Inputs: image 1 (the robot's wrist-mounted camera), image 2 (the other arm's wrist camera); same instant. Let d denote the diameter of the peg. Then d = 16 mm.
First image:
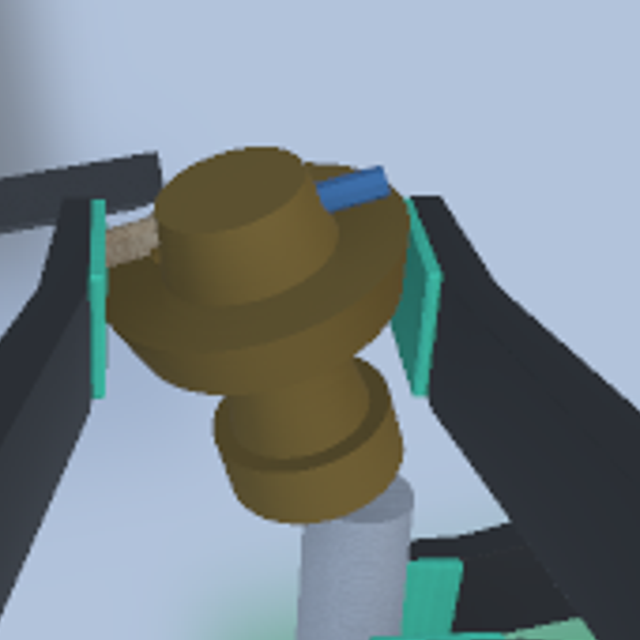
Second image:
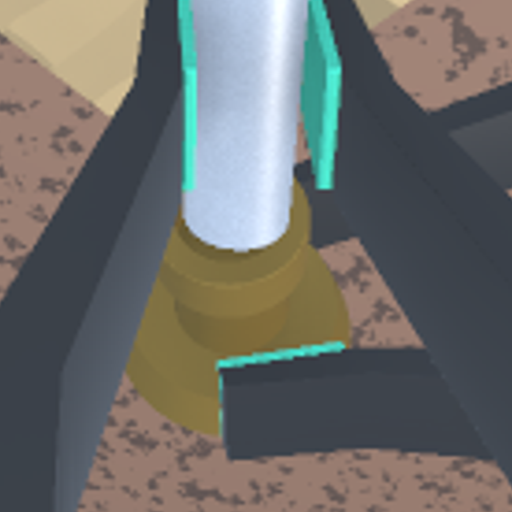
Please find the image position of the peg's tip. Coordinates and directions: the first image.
(359, 491)
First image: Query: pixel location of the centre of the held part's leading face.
(316, 461)
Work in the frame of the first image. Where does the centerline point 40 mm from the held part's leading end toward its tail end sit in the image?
(245, 239)
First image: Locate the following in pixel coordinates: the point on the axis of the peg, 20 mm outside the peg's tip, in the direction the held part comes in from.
(369, 374)
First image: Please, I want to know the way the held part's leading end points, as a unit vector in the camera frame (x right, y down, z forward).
[0.31, 0.80, 0.51]
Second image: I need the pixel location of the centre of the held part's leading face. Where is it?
(228, 214)
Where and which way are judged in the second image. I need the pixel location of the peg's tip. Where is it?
(236, 214)
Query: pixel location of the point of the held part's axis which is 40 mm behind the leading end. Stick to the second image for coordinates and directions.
(232, 330)
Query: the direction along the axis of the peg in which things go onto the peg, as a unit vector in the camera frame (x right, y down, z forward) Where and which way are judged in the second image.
[0.00, -0.83, -0.56]
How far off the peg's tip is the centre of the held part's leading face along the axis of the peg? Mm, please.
6 mm
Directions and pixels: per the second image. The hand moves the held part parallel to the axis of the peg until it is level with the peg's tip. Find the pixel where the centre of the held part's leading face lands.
(229, 187)
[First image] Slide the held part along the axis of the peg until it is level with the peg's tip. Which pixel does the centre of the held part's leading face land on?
(314, 492)
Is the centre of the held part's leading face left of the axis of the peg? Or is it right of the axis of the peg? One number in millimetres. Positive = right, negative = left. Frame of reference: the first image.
-7
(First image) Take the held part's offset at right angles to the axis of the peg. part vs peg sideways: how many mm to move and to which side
7 mm, right
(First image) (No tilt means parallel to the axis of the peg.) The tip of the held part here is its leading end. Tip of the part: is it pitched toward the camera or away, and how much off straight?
Away, 10°
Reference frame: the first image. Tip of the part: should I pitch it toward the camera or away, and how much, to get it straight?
Toward, 10°
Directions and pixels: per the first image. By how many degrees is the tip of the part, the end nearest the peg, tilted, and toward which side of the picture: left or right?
16° to the right
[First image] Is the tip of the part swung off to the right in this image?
Yes.
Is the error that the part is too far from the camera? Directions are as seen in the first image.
No
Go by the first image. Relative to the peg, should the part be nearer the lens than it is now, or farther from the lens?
Farther
